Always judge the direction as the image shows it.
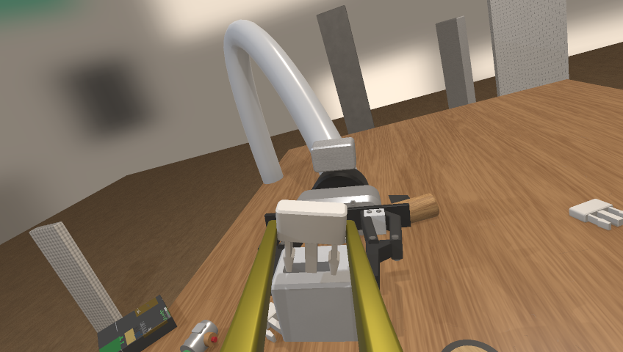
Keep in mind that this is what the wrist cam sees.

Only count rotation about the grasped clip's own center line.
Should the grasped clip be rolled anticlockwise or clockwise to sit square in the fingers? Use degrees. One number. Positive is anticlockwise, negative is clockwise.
5
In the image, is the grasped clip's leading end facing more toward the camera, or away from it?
Away
